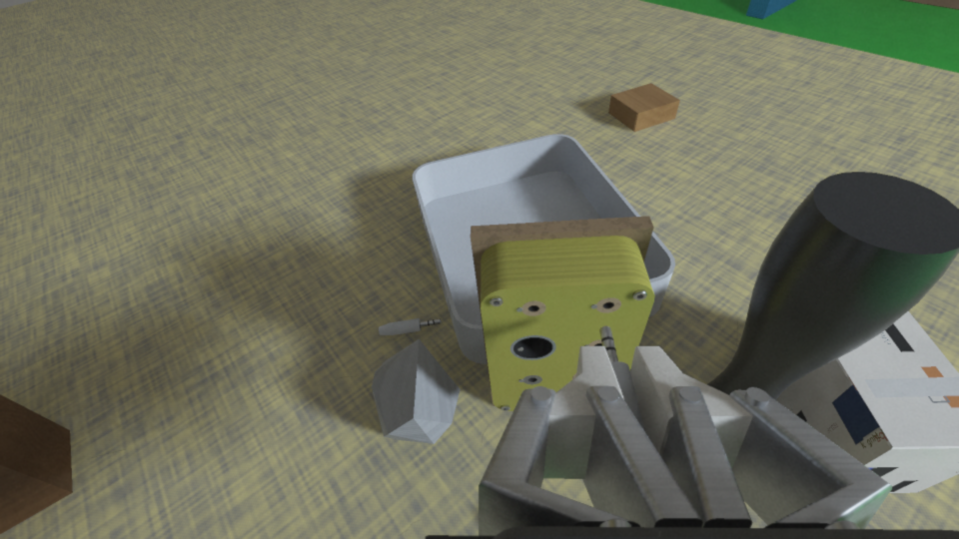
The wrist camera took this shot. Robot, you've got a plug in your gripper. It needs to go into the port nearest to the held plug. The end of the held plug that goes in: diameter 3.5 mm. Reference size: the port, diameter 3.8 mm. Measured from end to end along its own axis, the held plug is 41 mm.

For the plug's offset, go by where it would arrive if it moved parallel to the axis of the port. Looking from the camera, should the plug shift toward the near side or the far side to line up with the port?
Far side
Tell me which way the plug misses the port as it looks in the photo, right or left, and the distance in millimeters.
Left, 3 millimeters
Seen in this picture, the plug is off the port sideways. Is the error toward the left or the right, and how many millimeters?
Toward the left, 3 mm
